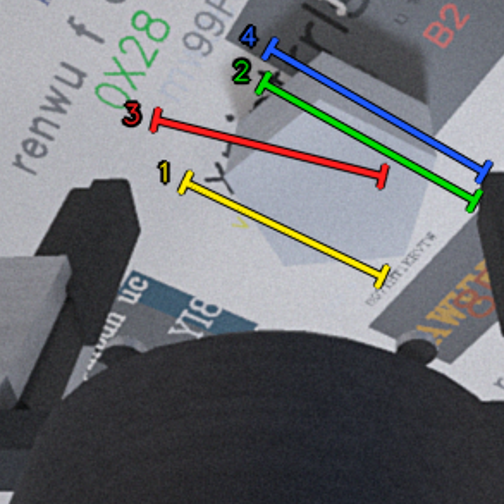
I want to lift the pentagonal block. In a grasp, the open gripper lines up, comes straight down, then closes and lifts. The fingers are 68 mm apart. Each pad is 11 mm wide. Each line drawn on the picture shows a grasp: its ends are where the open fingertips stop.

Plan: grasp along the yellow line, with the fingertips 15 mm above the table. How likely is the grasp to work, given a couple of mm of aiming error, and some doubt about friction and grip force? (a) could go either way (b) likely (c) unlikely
c
